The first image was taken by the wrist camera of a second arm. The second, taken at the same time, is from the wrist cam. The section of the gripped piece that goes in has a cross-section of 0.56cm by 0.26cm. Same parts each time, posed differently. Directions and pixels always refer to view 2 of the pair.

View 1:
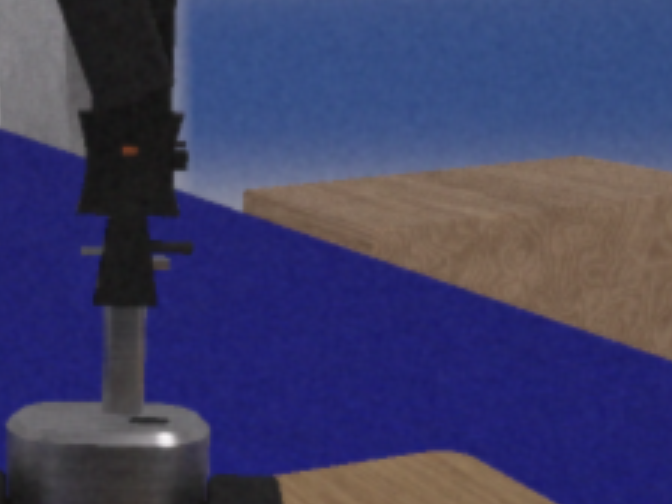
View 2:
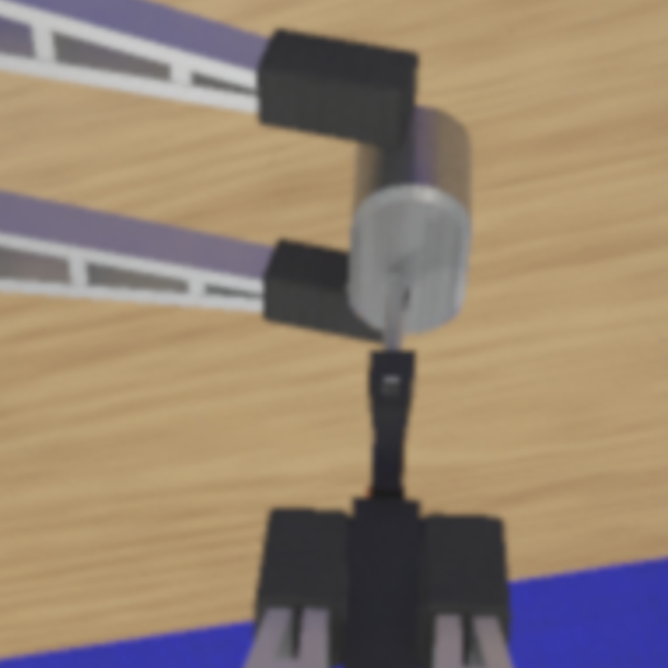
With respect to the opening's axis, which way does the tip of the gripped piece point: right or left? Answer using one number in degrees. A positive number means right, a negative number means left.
0.0
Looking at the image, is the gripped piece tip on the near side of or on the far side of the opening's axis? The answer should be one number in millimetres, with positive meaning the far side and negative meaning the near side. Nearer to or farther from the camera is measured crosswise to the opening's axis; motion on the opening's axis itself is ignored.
-4
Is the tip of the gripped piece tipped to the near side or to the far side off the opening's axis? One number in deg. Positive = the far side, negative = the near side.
0.0
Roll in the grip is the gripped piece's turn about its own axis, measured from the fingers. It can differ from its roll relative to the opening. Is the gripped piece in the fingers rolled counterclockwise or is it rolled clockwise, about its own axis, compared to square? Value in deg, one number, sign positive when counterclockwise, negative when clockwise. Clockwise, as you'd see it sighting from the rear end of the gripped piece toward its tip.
0.0
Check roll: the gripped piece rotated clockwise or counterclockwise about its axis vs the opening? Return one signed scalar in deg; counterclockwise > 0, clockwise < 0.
0.9
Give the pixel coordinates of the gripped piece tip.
[395, 286]
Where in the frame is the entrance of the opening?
[398, 298]
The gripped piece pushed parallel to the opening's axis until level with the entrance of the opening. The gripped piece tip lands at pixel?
[395, 279]
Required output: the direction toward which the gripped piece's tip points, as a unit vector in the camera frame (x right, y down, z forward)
[0.05, -0.79, 0.61]

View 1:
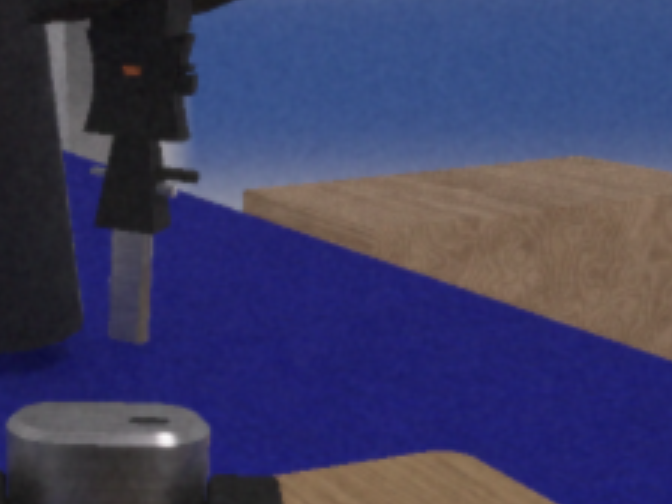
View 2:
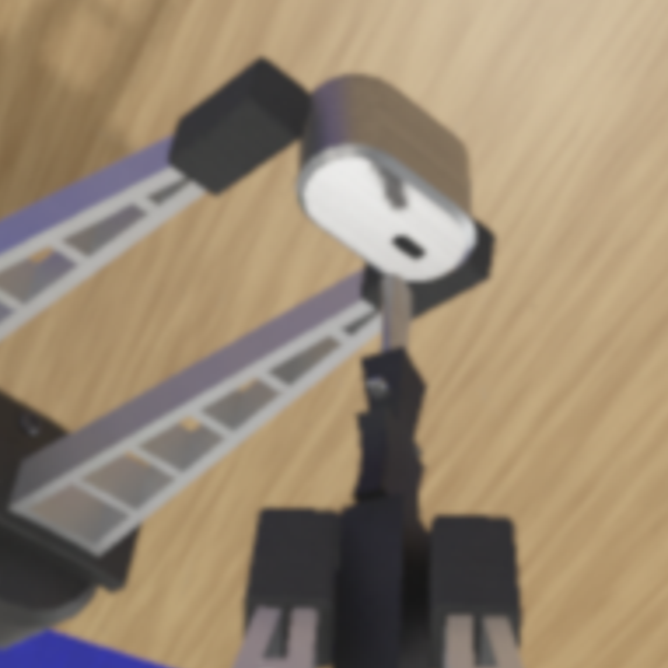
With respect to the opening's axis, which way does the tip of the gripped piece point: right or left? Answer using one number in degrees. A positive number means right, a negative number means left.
1.7
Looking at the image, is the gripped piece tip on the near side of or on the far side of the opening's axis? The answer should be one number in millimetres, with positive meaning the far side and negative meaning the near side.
-3
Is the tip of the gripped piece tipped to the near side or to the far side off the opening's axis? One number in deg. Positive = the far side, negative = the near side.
-2.6
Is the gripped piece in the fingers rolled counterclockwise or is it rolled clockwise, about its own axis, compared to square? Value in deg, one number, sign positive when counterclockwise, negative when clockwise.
23.8
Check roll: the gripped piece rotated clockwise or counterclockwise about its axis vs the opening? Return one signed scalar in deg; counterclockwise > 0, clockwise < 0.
-23.7
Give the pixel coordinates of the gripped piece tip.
[397, 286]
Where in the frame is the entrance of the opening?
[408, 246]
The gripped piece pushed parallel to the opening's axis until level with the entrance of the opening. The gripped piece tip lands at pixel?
[397, 231]
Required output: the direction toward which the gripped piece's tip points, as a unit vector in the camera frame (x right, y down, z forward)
[0.05, -0.79, 0.61]

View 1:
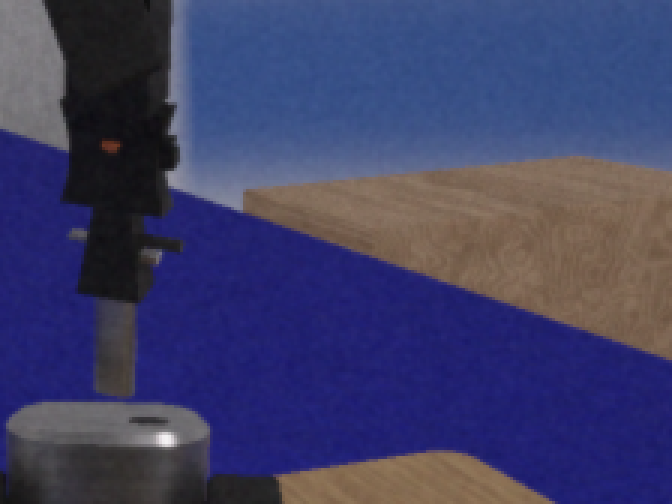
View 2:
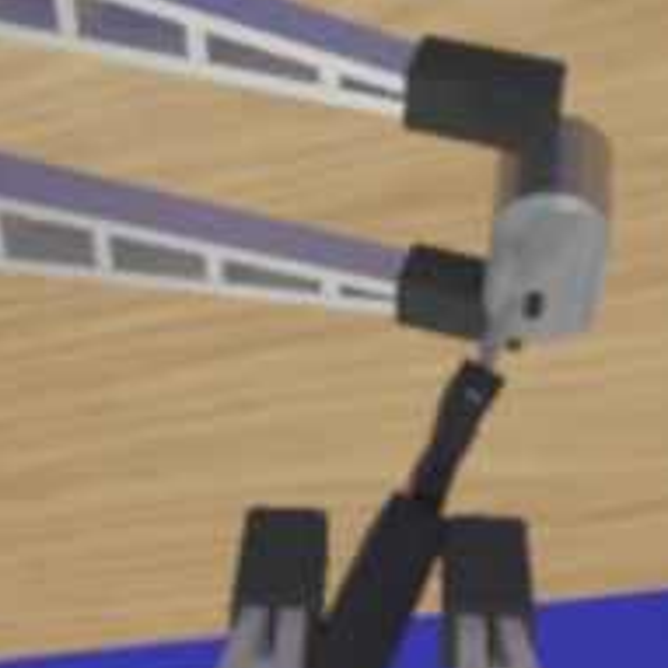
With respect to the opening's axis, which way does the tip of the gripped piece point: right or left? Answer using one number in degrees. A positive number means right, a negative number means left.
14.9
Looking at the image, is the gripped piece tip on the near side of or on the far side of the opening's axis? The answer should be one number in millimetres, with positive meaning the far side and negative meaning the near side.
-5
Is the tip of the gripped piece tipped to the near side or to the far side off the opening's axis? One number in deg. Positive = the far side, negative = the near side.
1.5
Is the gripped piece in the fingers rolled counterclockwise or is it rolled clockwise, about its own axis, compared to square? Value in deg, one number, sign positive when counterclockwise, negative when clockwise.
-19.4
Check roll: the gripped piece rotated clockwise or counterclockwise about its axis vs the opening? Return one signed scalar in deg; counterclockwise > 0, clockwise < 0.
-19.3
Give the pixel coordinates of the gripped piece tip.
[511, 306]
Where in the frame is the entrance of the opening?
[533, 306]
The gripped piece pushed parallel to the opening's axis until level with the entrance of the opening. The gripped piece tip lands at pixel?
[513, 279]
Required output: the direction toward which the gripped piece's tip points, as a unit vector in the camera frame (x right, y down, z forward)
[0.37, -0.73, 0.58]

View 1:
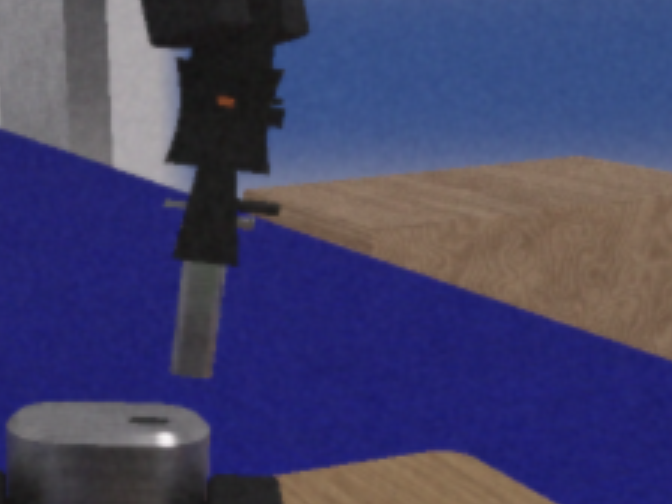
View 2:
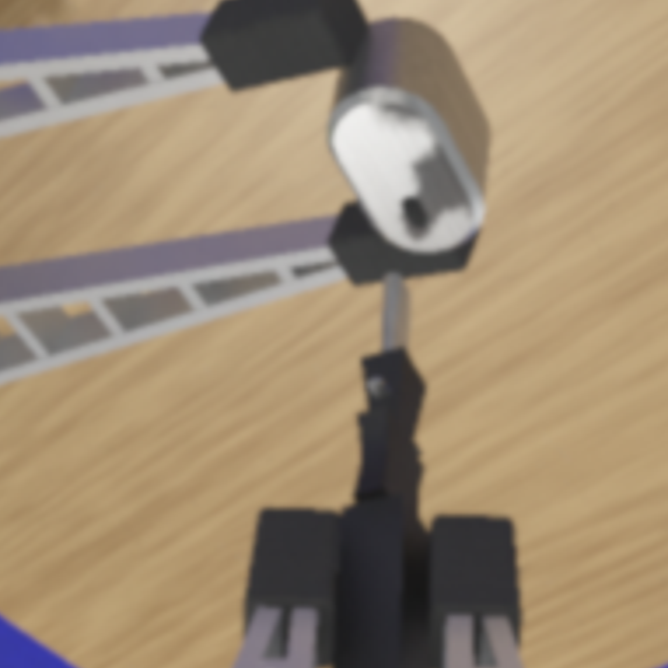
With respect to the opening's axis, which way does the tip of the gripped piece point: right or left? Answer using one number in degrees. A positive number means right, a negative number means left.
-4.5
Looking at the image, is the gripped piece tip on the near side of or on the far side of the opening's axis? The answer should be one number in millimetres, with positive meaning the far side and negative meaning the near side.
6
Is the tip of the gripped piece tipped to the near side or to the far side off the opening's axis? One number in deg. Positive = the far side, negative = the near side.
-2.7
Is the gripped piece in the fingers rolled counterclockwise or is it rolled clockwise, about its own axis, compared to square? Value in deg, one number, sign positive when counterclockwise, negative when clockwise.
23.3
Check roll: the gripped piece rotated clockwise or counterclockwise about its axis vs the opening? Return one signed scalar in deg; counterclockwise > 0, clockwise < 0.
-3.8
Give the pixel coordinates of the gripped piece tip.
[397, 286]
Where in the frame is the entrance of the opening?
[414, 212]
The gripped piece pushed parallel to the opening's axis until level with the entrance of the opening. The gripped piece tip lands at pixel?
[403, 248]
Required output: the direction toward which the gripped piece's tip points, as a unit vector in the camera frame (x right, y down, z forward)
[0.05, -0.79, 0.61]

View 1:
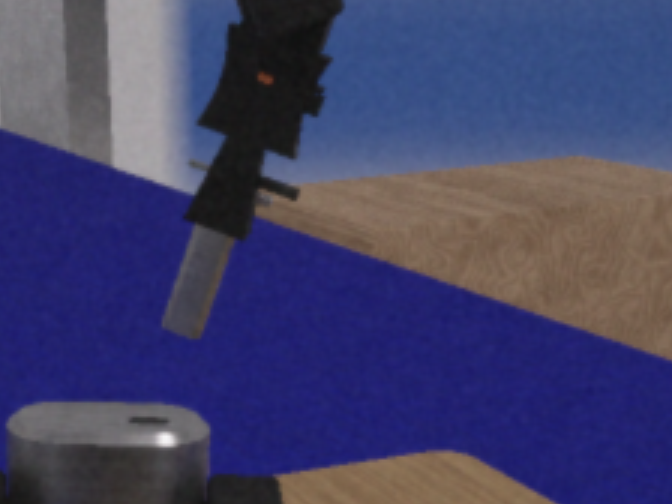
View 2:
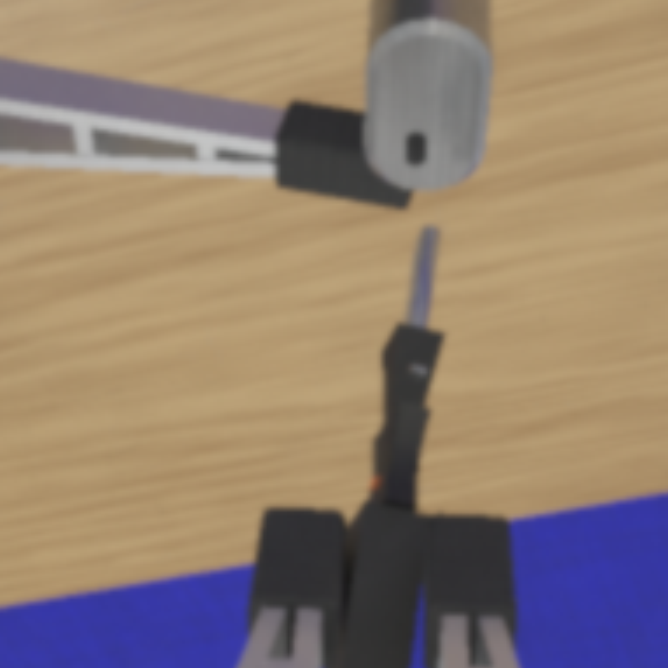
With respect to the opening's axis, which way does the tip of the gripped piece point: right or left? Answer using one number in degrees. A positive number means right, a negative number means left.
5.7
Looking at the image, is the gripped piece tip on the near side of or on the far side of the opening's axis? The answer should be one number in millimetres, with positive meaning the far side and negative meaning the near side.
4
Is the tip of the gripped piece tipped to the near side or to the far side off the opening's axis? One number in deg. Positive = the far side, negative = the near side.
-15.5
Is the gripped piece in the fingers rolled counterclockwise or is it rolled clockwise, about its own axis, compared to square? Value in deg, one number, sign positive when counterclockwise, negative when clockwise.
-12.9
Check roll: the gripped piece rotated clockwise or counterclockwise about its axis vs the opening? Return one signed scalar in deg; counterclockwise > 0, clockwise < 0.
-13.7
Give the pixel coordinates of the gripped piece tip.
[428, 235]
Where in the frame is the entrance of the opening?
[416, 149]
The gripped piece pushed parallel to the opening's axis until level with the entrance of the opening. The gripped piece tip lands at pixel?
[429, 172]
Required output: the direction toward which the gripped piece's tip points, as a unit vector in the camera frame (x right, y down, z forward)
[0.14, -0.92, 0.37]

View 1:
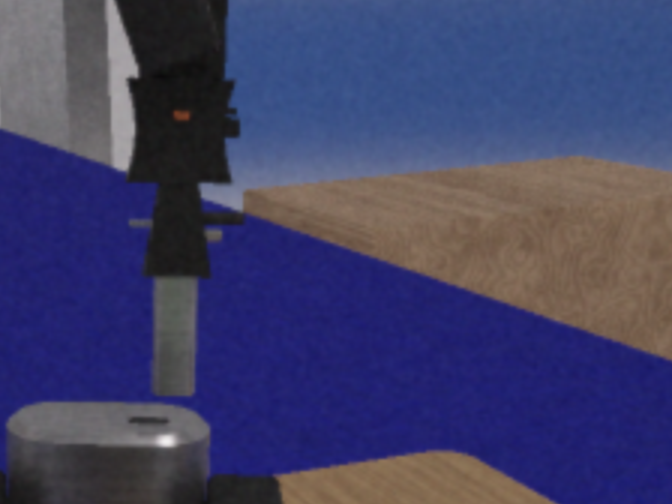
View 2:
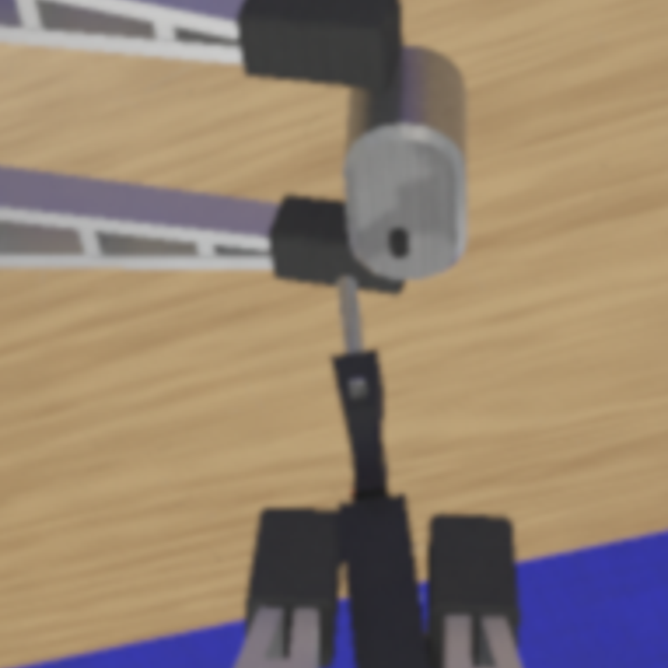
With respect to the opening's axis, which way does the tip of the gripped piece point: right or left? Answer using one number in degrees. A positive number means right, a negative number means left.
-7.6
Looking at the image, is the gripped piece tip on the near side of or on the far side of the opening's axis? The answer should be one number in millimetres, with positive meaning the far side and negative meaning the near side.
3
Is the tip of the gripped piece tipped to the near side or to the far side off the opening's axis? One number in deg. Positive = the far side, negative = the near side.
1.3
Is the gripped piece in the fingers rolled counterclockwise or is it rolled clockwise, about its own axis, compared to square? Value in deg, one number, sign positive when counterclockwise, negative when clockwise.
7.5
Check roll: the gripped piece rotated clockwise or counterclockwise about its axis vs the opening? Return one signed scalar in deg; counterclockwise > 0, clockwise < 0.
3.1
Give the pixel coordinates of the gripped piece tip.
[347, 290]
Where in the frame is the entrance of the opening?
[399, 243]
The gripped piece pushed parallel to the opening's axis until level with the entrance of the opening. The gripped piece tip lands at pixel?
[349, 258]
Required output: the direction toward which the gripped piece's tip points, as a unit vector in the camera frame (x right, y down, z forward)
[-0.08, -0.78, 0.62]
